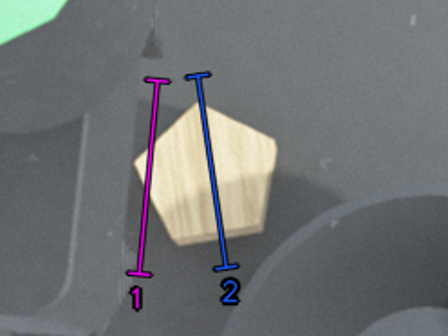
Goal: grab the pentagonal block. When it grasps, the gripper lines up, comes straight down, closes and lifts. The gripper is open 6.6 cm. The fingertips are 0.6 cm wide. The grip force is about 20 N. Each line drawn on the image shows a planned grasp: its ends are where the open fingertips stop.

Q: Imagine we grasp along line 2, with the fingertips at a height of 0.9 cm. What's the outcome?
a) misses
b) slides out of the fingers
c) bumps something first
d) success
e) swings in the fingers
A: d
